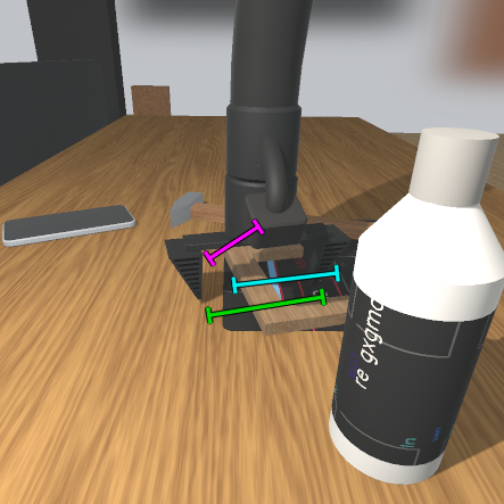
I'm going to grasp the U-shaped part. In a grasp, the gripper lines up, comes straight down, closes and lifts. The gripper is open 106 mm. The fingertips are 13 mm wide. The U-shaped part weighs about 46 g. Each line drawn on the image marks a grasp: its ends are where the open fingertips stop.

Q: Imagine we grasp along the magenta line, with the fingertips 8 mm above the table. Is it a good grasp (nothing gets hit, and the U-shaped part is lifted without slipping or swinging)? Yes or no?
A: No
